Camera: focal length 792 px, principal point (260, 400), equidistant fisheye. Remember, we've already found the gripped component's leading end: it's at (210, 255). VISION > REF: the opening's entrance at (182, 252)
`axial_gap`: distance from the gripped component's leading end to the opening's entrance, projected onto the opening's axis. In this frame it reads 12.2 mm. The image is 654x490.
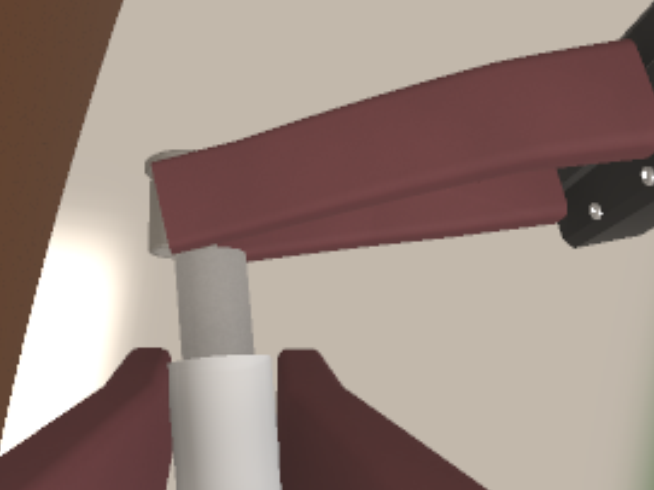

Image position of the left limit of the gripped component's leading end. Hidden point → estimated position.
(176, 258)
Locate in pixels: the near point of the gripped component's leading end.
(211, 247)
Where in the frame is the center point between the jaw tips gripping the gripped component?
(224, 405)
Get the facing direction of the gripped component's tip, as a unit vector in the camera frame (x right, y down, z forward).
[-0.08, -1.00, 0.03]
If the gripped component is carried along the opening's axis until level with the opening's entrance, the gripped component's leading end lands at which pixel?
(211, 192)
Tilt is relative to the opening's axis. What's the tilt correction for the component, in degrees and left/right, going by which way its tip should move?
5° right
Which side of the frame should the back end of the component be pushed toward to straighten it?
Left
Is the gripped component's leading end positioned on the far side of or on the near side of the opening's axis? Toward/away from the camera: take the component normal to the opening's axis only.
Near side
